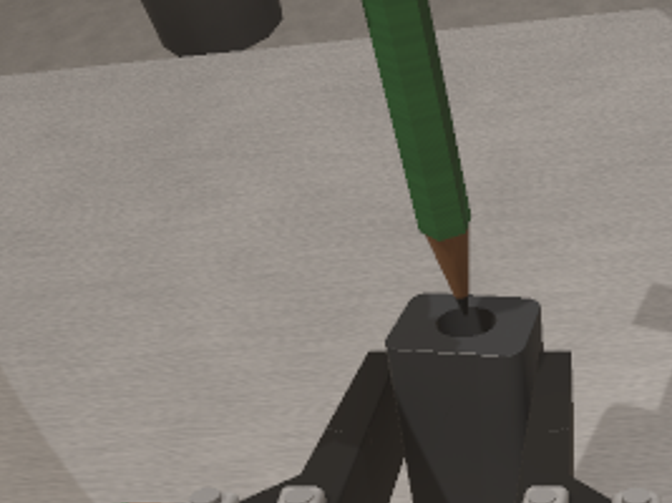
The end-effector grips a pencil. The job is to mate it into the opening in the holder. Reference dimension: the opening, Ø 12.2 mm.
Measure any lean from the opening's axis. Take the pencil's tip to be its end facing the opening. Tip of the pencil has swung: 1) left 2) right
2

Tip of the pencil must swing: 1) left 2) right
1

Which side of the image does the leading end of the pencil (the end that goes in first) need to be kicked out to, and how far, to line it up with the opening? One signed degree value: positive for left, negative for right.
4.5°

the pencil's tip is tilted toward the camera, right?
no
